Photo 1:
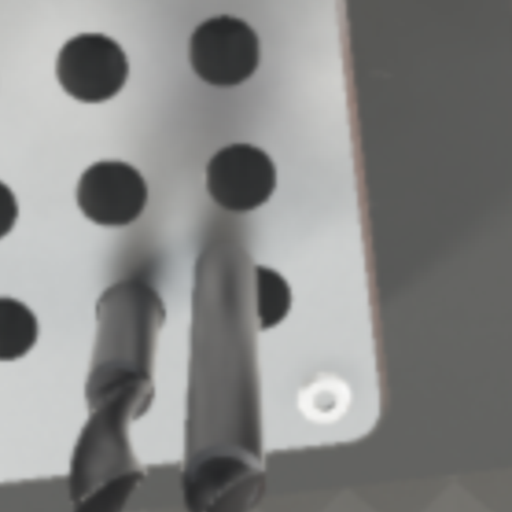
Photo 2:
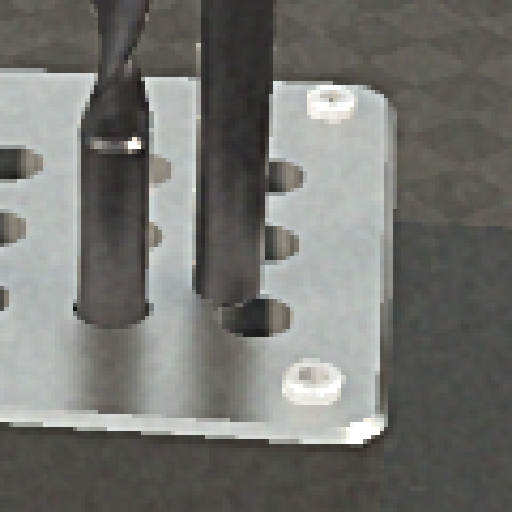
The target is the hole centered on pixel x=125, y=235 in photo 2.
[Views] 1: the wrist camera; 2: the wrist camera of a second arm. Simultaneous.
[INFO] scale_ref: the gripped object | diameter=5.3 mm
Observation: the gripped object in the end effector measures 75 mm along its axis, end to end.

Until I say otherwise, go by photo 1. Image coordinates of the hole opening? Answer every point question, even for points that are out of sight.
(111, 193)

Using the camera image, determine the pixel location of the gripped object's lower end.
(225, 269)

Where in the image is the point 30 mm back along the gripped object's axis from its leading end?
(223, 454)

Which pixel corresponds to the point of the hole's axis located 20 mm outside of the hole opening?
(92, 286)

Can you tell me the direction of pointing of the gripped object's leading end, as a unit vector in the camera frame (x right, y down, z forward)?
[0.01, -0.29, 0.96]

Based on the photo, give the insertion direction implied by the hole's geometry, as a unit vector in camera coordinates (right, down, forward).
[0.00, -0.26, 0.97]

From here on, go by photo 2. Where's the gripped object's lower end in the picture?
(226, 291)

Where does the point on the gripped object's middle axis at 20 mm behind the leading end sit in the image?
(236, 51)

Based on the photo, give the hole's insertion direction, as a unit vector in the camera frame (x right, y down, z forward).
[0.03, 0.78, 0.62]

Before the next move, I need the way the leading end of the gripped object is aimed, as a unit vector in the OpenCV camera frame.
[0.05, 0.77, 0.64]

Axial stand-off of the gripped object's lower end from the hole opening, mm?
0.2 mm

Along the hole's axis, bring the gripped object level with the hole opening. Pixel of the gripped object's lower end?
(226, 293)

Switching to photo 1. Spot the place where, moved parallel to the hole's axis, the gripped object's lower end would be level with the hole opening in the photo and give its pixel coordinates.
(225, 268)

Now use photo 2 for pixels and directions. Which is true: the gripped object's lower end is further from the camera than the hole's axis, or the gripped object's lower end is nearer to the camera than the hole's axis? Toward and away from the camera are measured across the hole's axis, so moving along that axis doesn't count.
Nearer

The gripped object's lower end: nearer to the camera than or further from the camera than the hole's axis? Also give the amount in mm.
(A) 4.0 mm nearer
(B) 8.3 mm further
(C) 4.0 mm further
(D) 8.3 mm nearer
D

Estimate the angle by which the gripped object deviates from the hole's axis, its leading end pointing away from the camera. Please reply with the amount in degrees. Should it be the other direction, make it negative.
1
